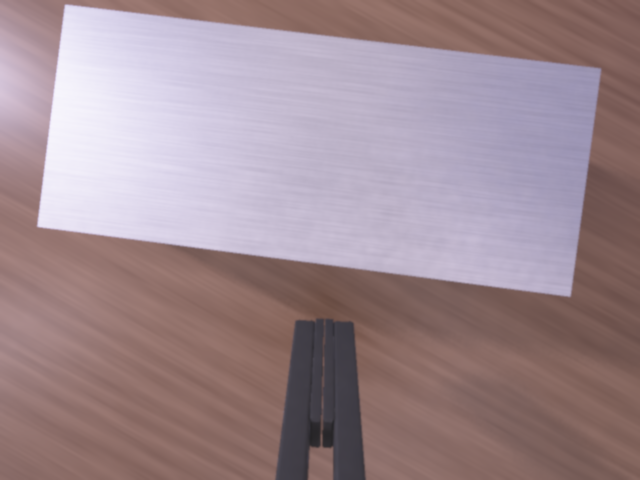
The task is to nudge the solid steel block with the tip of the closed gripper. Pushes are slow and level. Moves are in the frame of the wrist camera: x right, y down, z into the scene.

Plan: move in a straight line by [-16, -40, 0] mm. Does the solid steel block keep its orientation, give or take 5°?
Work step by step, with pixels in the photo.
The push goes from [324, 331] to [266, 192].
In the photo, it goes mostly up.
The center of mass is at [317, 168]. Projected to the push's height, it's at [316, 160].
The push's line passes left of the center of mass.
Pushing up, left of the center of mass, turns it clockwise.
Answer: No.
